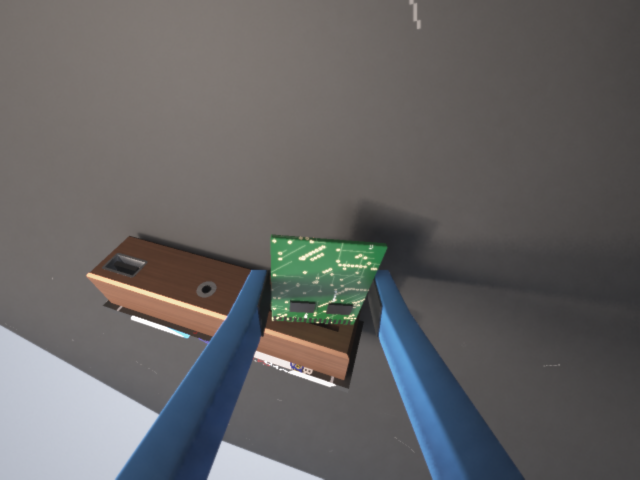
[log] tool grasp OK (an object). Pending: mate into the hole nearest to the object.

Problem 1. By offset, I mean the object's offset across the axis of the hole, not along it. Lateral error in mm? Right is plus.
5.6 mm
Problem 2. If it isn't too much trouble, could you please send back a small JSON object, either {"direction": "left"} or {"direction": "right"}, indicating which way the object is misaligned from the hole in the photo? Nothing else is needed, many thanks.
{"direction": "right"}
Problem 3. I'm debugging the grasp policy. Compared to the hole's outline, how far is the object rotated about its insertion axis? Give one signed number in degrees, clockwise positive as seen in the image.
-17°
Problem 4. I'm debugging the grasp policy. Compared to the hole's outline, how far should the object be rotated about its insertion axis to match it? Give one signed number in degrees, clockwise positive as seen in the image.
17°
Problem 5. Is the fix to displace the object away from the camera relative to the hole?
Yes
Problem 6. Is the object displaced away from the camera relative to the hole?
No
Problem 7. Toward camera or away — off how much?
2.9 mm toward the camera.
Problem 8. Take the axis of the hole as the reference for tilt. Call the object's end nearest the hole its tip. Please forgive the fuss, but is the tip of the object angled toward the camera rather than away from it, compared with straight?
No
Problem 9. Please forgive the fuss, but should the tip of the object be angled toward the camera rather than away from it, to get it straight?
Yes
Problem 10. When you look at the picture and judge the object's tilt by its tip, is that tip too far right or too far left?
The tip is too far left.
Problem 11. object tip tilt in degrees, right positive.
-5
